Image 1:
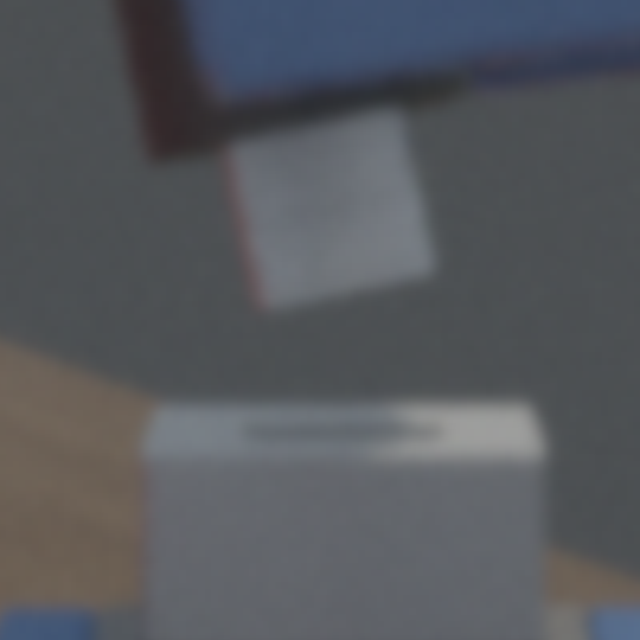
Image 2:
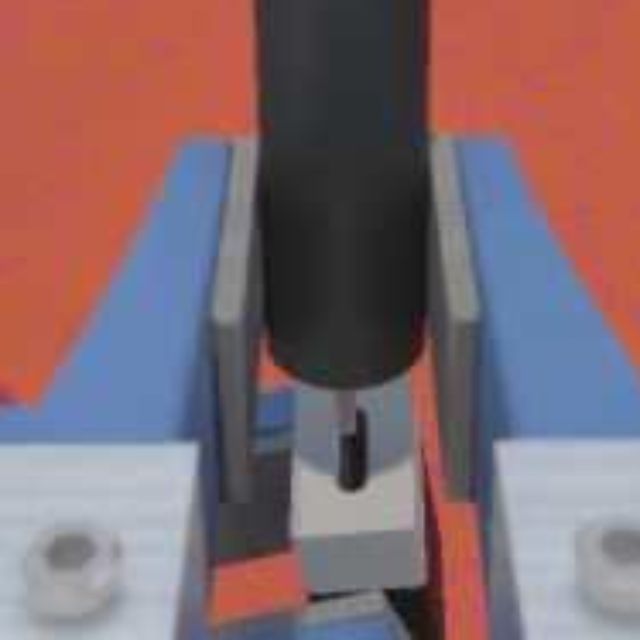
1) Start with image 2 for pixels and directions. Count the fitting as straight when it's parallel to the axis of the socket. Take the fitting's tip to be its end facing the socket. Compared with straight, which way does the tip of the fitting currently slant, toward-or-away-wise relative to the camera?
Toward the camera
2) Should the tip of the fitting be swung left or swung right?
It should be swung right.
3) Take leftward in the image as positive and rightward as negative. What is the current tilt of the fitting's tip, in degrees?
10°
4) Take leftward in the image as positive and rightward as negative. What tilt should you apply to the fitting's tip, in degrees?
-10°
